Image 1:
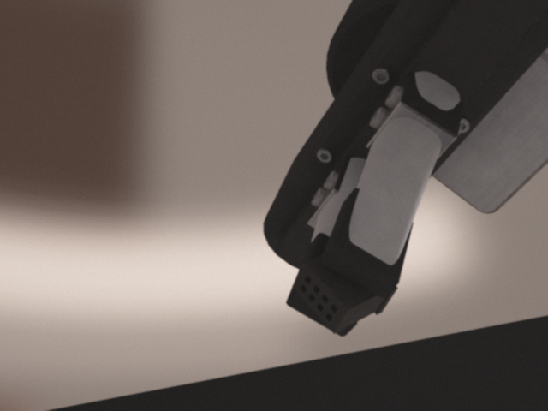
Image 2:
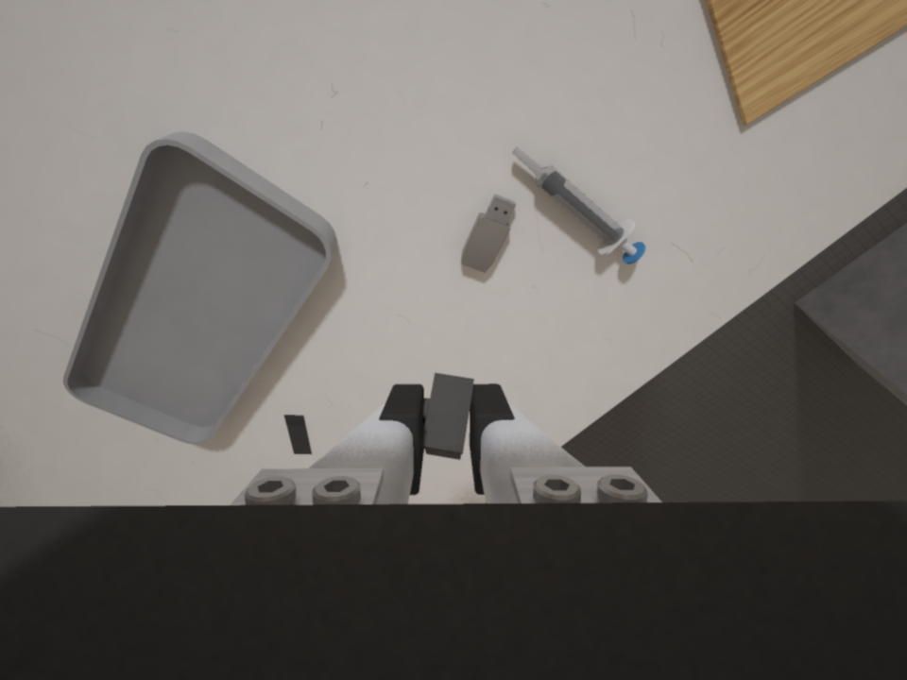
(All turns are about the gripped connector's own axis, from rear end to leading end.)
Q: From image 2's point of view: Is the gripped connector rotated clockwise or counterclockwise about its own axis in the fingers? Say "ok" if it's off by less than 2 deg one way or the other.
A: clockwise
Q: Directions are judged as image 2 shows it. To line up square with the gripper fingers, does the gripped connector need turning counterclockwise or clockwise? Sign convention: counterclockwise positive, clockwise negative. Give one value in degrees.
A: +10
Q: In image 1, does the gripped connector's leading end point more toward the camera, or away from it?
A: toward
